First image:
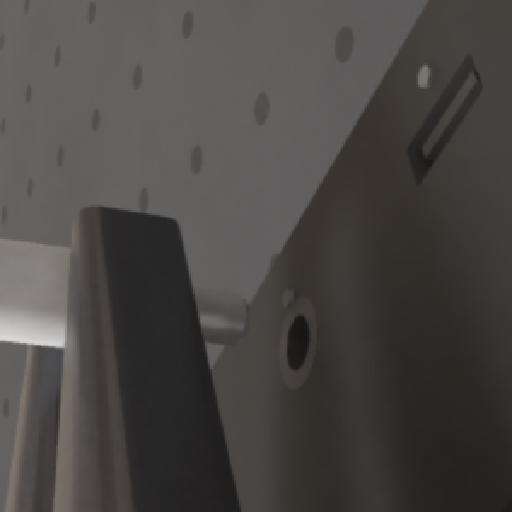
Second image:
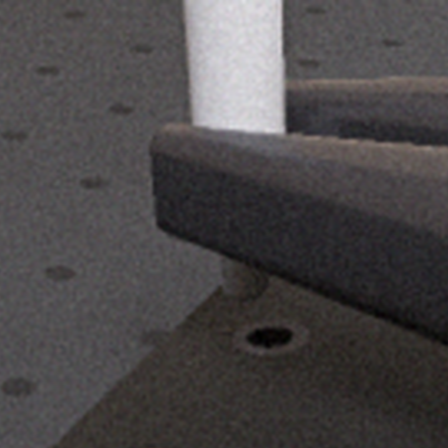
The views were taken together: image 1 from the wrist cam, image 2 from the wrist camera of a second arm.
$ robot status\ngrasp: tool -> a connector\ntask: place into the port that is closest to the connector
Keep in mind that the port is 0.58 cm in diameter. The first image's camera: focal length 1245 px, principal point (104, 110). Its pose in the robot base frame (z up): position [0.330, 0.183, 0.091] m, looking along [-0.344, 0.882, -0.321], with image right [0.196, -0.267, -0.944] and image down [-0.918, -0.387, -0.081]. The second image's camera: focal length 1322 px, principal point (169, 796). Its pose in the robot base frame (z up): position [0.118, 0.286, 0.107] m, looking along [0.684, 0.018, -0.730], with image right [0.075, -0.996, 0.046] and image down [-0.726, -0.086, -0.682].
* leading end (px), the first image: (243, 320)
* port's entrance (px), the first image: (298, 342)
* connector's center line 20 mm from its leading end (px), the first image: (56, 296)
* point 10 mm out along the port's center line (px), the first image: (207, 329)
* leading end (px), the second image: (246, 293)
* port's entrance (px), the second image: (270, 337)
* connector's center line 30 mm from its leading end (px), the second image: (232, 7)
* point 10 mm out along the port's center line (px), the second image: (268, 253)
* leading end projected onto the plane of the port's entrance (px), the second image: (248, 337)
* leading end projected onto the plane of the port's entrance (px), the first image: (291, 327)

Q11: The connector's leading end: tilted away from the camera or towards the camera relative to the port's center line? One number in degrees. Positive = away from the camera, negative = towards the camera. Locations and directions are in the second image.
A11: +1

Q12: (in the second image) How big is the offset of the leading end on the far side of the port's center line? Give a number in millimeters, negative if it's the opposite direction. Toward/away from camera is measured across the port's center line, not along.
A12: 0
